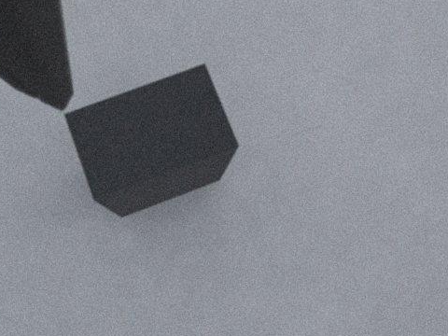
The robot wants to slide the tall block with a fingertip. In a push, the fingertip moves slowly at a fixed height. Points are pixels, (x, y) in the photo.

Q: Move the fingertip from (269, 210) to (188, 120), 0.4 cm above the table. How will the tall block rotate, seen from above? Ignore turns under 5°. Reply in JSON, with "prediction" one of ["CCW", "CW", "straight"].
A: {"prediction": "CCW"}
